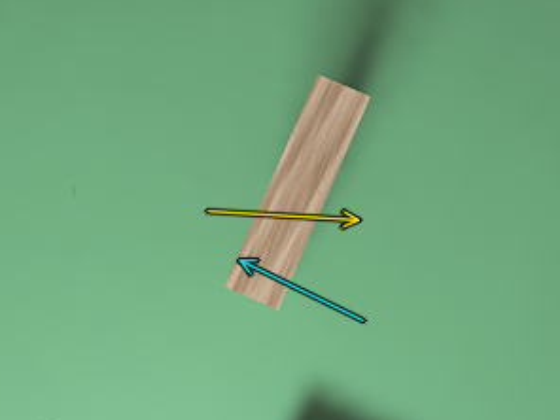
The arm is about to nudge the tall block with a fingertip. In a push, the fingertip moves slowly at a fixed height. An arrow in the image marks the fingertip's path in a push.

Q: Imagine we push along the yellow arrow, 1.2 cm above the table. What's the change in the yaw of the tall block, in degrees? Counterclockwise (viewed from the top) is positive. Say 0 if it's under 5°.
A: 78
